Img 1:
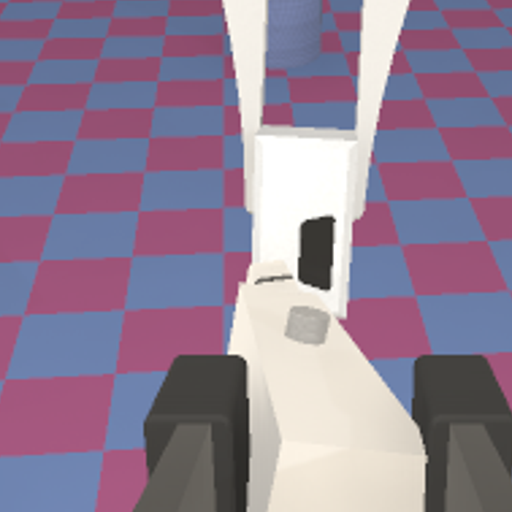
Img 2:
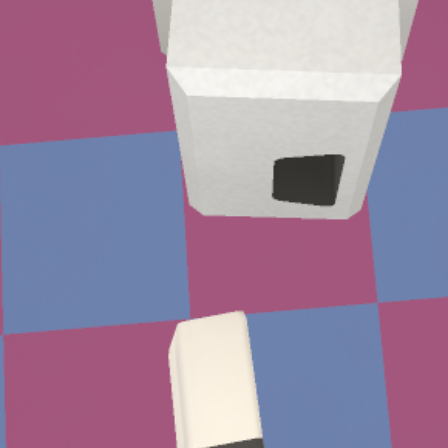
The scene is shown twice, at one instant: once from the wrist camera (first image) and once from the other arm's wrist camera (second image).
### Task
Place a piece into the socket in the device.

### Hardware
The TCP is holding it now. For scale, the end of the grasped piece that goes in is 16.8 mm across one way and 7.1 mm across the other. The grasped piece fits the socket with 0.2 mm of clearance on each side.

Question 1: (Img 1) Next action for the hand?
Swing the piece's rear end 10° left, pivoting on its tip. Turn it 9° counterclockwise, as seen from its rear end. Move the piece 11 mm right and 5 mm up in the image. Then slide it straight in.
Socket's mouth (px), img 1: x=316, y=253
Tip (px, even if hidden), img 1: x=260, y=296
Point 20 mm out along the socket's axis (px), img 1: x=314, y=277
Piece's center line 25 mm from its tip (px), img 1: x=275, y=335
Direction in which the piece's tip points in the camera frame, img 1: [-0.18, -0.37, 0.91]
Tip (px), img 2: x=204, y=332
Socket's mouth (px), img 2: x=306, y=181
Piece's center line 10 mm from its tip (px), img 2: x=215, y=429
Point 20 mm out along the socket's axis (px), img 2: x=303, y=366
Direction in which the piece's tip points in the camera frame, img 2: [-0.16, -0.85, 0.50]
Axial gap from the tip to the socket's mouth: 16 mm
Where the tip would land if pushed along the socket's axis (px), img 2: x=212, y=195
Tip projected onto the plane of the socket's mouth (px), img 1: x=266, y=276
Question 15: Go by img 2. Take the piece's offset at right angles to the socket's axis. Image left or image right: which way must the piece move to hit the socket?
Image right
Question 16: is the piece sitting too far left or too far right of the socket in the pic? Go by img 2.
too far left
